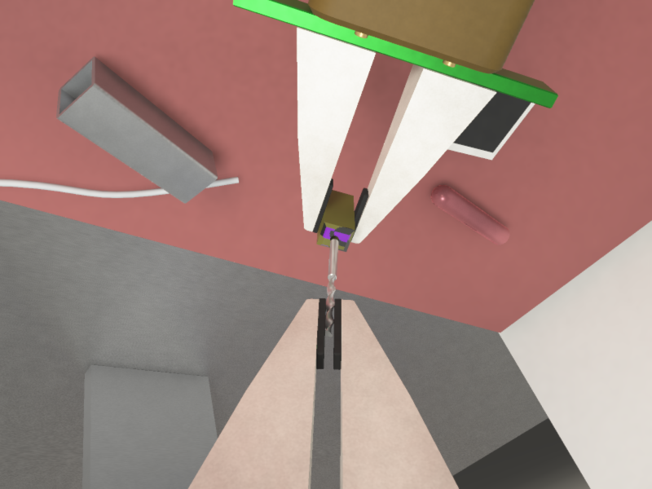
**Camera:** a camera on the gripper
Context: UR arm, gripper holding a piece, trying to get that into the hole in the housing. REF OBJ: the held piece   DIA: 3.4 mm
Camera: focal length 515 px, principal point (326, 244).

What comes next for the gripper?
Move the piece 9.2 mm away from the camera. Then guide it straight in.
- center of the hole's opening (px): (334, 239)
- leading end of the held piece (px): (334, 242)
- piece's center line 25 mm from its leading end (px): (332, 279)
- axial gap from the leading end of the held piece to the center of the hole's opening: 15.8 mm
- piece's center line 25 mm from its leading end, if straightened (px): (333, 279)
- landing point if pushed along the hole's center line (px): (334, 221)
